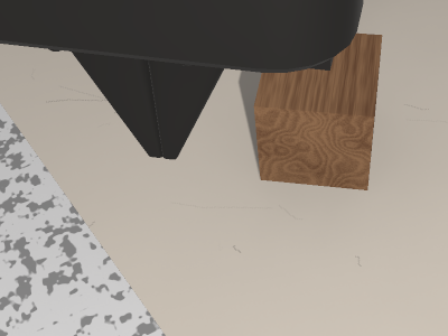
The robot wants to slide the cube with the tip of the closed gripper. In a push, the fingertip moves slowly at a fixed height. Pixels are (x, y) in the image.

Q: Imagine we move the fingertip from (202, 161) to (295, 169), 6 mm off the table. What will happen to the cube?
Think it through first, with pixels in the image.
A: In the image, it goes mostly right.
The center of mass is at (320, 108). Projected to the push's height, it's at (319, 135).
The push's line passes below the center of mass.
Pushing right, below the center of mass, turns it counterclockwise.
Answer: It slides, and turns counterclockwise by about 45° (seen from above).
